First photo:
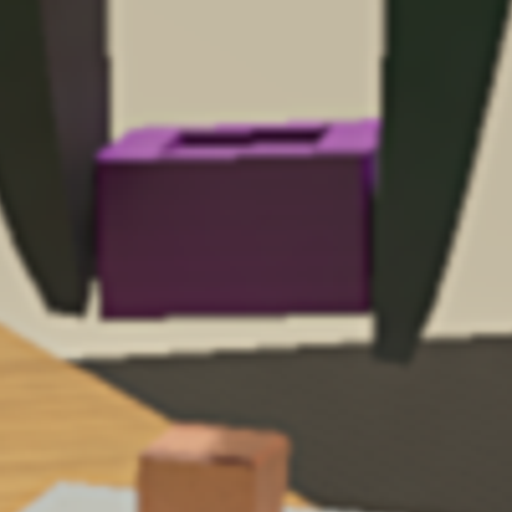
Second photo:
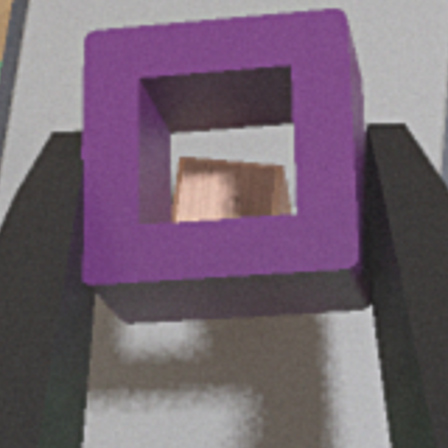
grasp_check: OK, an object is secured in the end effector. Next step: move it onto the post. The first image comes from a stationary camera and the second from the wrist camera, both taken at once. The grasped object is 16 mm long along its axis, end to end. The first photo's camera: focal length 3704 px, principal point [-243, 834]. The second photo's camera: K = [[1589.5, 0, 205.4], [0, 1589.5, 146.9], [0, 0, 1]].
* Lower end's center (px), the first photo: [250, 298]
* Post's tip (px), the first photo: [214, 440]
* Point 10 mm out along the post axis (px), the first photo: [219, 347]
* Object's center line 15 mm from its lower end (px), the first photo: [247, 151]
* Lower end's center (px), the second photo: [242, 195]
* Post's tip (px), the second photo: [224, 209]
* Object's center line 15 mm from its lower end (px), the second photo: [217, 148]
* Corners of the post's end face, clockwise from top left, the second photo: [184, 160], [276, 169], [265, 259], [172, 250]
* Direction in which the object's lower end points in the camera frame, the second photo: [0.19, 0.34, 0.92]
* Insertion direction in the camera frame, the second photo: [0.10, 0.31, 0.94]
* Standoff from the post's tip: 16.1 mm
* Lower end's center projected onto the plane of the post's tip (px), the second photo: [252, 233]
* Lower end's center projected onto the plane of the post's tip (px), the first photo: [241, 449]

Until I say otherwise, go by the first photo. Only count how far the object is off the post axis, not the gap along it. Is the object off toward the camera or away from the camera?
toward the camera

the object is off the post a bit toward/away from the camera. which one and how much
toward, 3.5 mm

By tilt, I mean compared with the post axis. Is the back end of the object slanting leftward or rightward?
It slants leftward.

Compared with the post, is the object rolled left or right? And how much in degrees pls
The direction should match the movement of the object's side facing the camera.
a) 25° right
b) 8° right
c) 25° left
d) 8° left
b

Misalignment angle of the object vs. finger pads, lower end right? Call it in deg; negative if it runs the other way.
+9

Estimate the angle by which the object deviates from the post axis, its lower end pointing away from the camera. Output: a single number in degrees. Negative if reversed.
-3

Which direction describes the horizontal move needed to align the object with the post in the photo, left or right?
Left

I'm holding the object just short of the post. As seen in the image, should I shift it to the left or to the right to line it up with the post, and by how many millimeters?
To the left, 2.9 mm
